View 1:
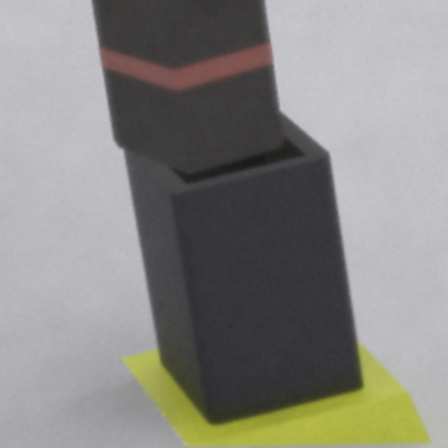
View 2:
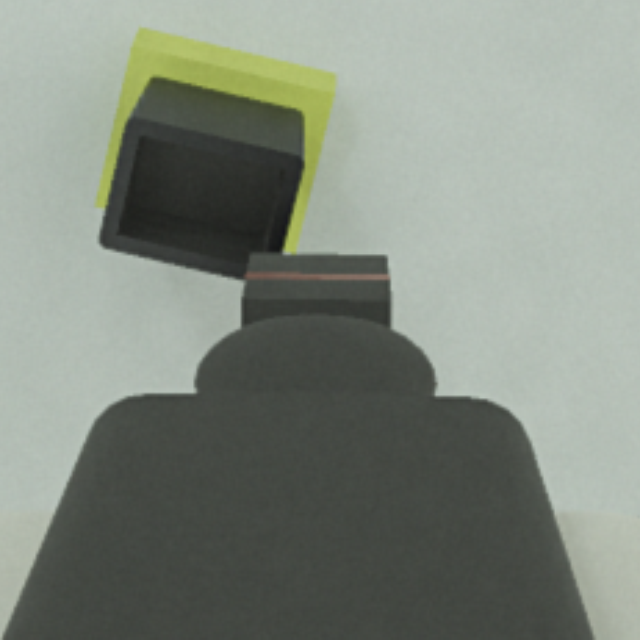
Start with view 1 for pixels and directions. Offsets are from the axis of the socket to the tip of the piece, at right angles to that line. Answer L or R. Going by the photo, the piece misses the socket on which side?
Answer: L

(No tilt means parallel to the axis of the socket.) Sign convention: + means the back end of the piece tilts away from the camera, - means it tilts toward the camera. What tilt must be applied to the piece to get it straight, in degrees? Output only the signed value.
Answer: -2

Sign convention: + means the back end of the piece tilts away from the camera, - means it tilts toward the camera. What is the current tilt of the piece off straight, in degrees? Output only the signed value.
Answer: +2

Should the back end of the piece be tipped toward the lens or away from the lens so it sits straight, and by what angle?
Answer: Toward the lens, 2°

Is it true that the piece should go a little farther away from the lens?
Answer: Yes
